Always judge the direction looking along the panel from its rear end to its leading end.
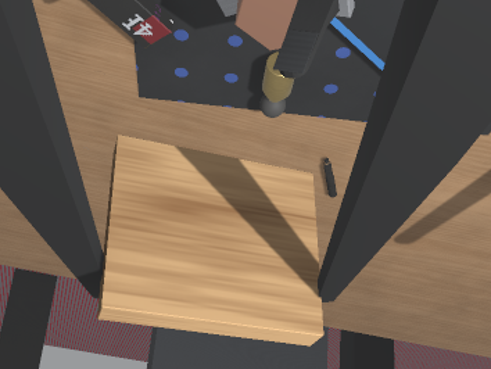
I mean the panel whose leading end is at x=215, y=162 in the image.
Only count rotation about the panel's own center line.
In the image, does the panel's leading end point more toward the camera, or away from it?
Away
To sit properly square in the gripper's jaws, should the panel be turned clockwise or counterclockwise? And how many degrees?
Counterclockwise, 17°
